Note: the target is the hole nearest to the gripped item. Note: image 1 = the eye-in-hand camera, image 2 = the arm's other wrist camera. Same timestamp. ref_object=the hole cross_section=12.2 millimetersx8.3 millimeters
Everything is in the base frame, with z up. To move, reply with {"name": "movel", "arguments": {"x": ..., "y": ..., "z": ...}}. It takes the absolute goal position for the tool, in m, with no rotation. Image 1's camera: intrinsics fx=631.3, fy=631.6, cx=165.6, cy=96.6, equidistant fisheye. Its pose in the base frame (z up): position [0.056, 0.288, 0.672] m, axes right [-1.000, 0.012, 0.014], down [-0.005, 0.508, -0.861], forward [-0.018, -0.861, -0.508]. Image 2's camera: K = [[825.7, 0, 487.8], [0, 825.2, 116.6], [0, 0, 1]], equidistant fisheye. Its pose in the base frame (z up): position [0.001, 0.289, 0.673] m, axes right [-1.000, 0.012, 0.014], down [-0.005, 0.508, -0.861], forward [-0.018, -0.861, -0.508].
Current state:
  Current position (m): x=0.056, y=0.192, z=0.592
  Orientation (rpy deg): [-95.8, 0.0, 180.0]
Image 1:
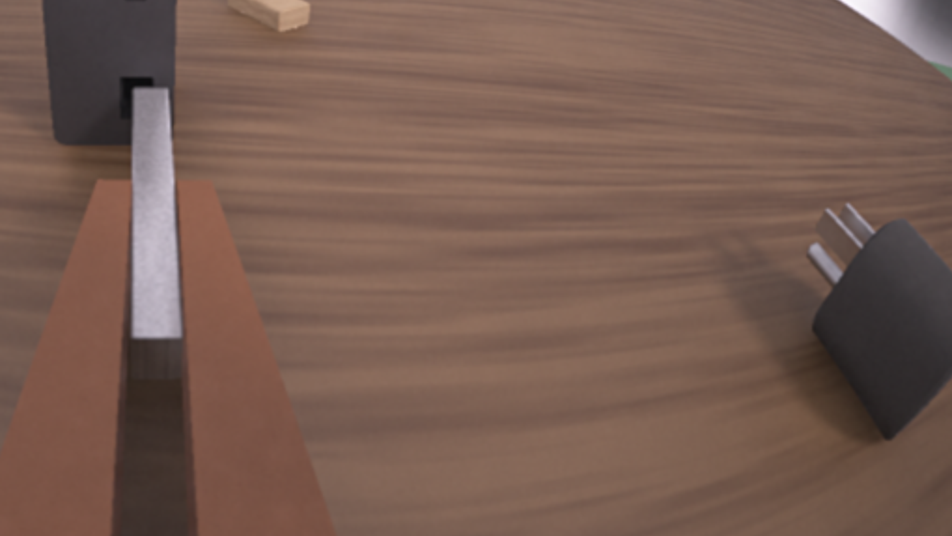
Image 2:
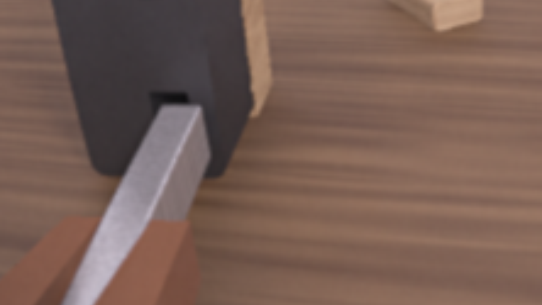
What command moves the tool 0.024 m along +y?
{"name": "movel", "arguments": {"x": 0.056, "y": 0.216, "z": 0.592}}
